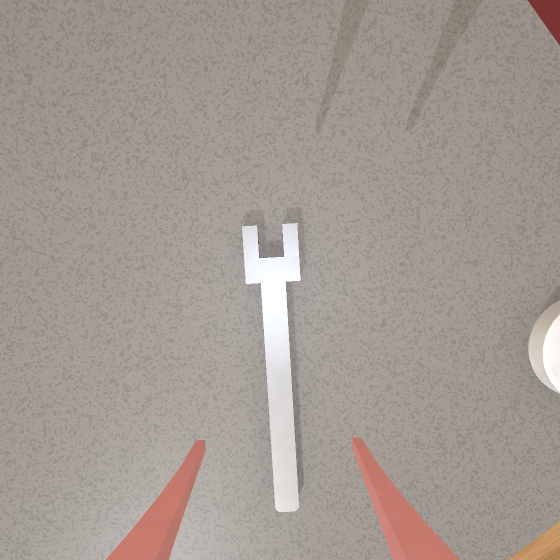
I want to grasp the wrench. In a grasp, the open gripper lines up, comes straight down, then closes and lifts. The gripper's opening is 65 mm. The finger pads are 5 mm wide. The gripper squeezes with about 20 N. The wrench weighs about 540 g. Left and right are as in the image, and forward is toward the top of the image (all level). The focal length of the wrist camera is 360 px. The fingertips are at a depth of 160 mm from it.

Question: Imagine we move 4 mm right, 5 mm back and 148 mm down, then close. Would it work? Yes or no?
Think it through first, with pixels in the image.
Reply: Open fingertips: (244, 359) and (320, 358)
Their height above the table: 5 mm
Way in: clear.
The fingers overlap it by 7 mm from their tips.
Width at the pads: 20 mm
Once gripped, the pads press on it head-on.
Weight: about 540 g
Center of mass: (277, 357), 2 mm horizontally from the middle of where it's gripped
The pads can hold that.
Answer: Yes

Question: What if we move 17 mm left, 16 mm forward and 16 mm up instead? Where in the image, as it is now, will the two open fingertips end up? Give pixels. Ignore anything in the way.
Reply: (153, 426) and (318, 424)

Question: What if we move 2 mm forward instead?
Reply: (205, 440) and (351, 438)

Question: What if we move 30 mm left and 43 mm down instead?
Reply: (166, 404) and (282, 403)

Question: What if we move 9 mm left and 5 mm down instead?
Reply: (187, 439) and (329, 437)

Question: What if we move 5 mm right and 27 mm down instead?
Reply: (225, 417) and (350, 415)

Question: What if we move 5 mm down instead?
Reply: (207, 438) and (348, 436)
